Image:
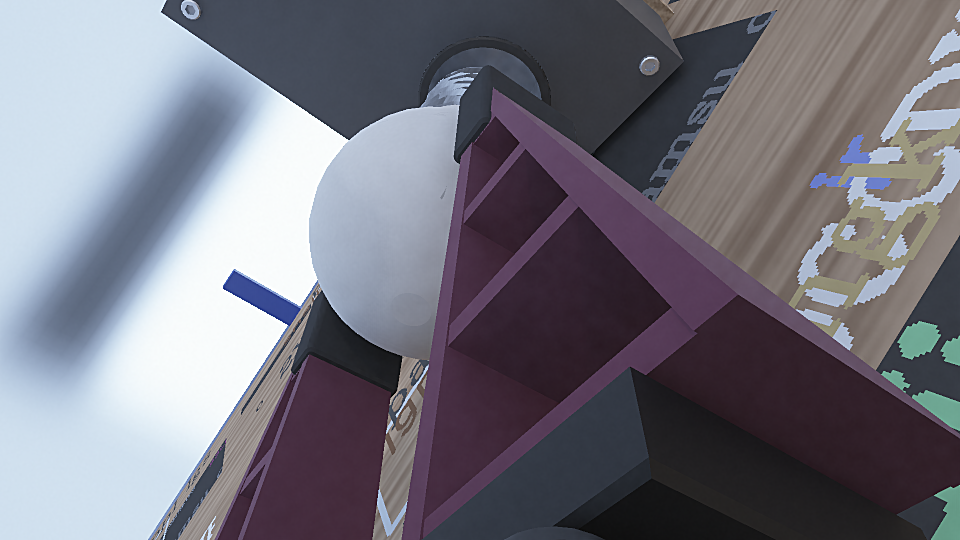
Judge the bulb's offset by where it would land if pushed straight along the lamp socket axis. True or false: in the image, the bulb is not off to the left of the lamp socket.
False
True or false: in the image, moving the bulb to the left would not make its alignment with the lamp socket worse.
False
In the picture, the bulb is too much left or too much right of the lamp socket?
Too much left
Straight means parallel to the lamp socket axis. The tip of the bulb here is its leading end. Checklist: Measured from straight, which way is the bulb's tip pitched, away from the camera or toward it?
The tip is pitched 2° away from the camera.
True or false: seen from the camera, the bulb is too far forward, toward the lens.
False
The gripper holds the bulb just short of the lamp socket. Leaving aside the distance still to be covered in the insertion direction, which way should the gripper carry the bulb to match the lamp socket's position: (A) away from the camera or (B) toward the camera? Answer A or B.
B
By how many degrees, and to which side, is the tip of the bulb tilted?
5° to the right
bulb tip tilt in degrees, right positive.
5
